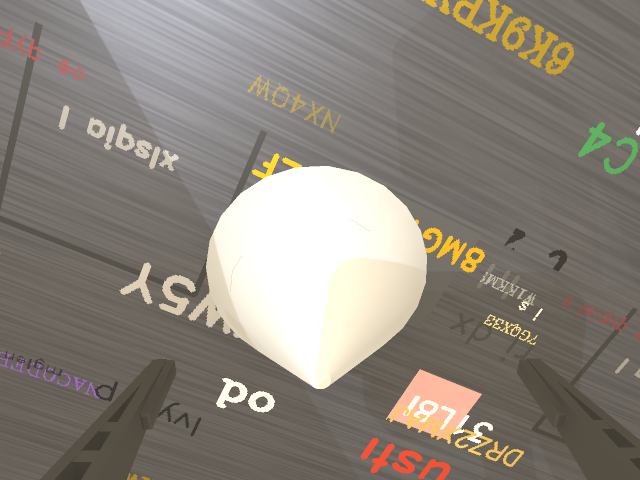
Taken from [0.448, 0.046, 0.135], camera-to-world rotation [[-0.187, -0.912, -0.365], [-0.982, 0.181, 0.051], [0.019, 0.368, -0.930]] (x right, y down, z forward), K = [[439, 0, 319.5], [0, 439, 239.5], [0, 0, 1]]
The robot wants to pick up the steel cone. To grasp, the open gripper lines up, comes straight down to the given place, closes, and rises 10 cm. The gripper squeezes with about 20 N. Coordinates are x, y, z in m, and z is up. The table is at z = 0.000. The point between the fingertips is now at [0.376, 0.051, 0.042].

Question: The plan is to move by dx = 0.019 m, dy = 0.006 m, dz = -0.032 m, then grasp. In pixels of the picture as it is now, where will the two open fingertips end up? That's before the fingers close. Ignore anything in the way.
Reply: [169, 254] and [453, 255]

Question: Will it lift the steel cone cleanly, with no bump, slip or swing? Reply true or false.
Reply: false

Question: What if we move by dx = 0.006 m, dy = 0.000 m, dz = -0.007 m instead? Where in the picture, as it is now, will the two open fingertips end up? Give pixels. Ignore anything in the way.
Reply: [177, 331] and [504, 331]

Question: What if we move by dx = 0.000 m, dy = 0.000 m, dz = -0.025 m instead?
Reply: [199, 314] and [482, 314]
